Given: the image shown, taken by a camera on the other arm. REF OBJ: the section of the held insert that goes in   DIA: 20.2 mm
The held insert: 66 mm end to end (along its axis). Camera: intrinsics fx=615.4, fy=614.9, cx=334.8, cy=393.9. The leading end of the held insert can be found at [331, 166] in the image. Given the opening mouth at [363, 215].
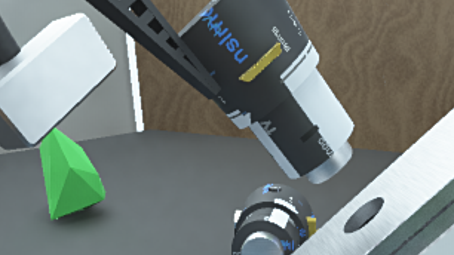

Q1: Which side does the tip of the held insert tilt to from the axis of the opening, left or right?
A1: left
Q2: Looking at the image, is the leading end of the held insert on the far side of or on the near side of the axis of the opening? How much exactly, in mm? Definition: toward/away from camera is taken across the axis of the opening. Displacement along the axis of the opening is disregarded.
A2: near side, 2.6 mm
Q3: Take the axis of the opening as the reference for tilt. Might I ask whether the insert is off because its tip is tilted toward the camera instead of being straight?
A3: No
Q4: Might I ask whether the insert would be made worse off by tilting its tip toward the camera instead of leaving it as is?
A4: No
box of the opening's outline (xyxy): [343, 197, 384, 233]
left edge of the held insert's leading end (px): [312, 182]
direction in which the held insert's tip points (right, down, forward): [0.59, 0.60, 0.54]
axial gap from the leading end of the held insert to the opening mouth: 24.0 mm
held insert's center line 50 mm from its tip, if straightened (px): [240, 51]
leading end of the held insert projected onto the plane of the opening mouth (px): [368, 213]
